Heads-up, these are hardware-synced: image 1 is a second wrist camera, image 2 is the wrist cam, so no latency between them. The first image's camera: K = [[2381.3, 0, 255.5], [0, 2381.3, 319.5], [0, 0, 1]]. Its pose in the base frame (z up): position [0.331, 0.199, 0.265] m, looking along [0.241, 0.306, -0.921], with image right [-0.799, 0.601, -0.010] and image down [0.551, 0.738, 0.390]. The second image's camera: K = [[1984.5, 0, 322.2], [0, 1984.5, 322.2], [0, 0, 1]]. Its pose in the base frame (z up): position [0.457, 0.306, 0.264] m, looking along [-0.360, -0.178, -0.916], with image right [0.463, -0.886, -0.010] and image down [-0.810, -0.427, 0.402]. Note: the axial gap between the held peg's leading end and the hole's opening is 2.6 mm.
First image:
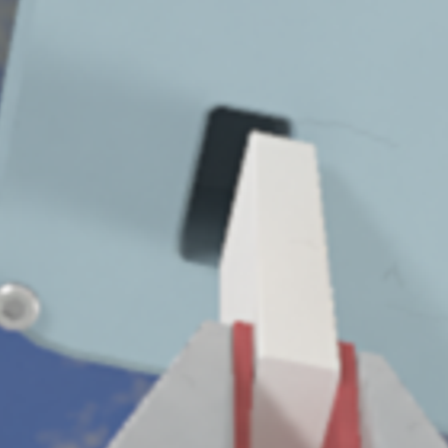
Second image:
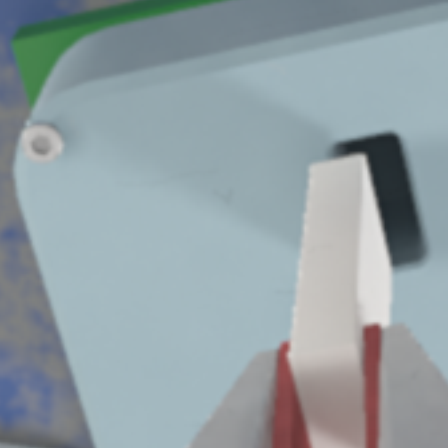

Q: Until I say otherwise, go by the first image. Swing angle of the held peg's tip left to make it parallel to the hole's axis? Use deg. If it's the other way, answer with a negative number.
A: -1.4
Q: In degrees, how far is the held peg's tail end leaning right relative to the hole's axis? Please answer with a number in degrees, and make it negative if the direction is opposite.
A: 1.4
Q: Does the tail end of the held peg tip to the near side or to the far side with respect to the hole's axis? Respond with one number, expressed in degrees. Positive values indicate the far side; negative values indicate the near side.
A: 0.3
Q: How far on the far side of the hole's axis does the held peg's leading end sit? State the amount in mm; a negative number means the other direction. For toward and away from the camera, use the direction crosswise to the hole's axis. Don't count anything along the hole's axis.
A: 1
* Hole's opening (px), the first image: [233, 193]
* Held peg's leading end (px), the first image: [267, 209]
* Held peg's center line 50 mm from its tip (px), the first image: [278, 421]
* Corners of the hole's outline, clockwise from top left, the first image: [210, 104], [294, 122], [256, 279], [175, 261]
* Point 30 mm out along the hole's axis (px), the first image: [227, 304]
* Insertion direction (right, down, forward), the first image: [0.01, -0.39, 0.92]
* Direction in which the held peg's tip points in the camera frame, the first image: [-0.01, -0.39, 0.92]
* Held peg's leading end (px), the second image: [351, 217]
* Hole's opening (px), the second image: [379, 204]
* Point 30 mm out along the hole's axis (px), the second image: [383, 299]
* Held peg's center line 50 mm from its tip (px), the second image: [341, 398]
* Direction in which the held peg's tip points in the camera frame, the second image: [0.03, -0.41, 0.91]
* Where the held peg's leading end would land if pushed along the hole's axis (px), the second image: [351, 210]
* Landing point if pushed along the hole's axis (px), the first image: [267, 200]
